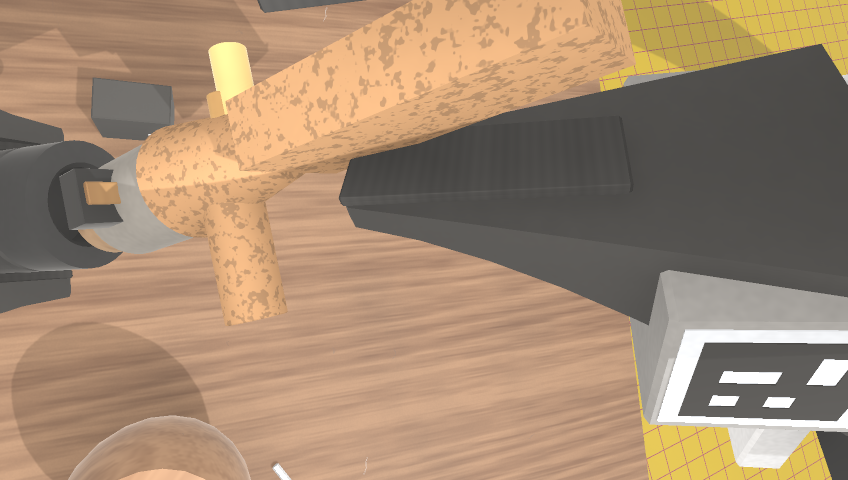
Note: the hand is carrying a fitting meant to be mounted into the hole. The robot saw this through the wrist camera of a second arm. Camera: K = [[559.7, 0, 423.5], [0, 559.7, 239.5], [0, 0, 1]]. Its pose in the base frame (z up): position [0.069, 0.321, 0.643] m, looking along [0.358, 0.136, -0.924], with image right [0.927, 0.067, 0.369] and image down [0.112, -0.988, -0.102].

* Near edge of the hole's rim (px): (52, 207)
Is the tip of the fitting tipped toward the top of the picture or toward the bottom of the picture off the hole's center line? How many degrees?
10.2 degrees down
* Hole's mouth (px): (86, 204)
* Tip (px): (110, 217)
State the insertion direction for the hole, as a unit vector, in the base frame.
[-0.78, -0.09, -0.62]
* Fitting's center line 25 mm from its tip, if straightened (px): (292, 200)
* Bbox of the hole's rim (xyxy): [51, 166, 117, 242]
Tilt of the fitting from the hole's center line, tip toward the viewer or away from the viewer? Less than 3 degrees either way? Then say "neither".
Away
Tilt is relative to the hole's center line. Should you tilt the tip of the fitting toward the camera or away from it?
toward
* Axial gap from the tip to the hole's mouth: 2 mm
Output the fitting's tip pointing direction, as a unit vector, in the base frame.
[-0.54, -0.18, -0.82]
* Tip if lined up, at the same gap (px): (96, 203)
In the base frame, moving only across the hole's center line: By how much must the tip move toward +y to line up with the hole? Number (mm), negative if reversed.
1
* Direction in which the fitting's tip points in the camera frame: [-0.81, 0.20, 0.54]
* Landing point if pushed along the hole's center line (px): (100, 218)
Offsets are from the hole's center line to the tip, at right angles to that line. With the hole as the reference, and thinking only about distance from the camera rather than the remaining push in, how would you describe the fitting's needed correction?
Closer to the camera
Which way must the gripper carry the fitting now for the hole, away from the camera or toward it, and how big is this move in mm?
Toward the camera, 2 mm.
